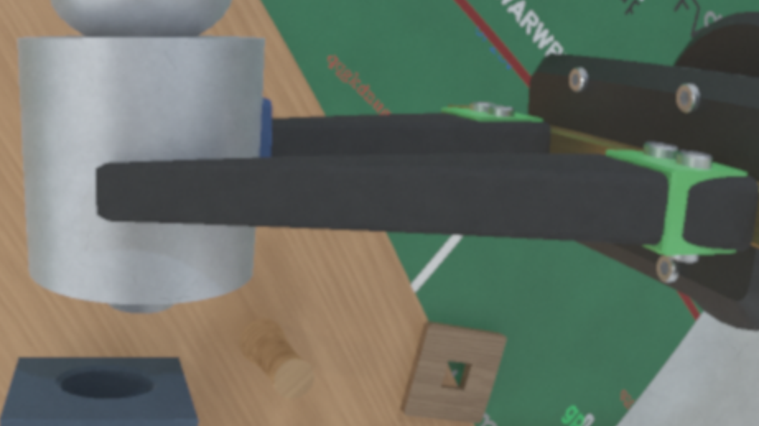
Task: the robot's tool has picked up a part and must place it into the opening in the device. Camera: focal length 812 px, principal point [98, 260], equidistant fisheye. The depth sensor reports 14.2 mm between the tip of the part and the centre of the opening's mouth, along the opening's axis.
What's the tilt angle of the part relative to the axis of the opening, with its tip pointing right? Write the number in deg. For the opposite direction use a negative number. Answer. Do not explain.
0
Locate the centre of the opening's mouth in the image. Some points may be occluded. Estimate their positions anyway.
[106, 380]
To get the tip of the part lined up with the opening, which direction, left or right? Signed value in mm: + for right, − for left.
-5.6
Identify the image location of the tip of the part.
[140, 302]
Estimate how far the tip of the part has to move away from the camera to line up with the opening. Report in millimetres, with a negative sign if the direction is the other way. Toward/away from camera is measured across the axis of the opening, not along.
1.2
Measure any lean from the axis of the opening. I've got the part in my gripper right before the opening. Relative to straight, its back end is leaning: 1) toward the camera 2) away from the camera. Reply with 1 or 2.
1
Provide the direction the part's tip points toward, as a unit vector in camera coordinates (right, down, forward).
[0.01, 0.96, 0.29]
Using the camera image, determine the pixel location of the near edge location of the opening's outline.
[105, 397]
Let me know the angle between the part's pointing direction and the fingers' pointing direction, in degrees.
90 degrees
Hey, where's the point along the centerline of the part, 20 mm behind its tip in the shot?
[141, 182]
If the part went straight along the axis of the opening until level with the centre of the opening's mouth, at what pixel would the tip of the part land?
[139, 383]
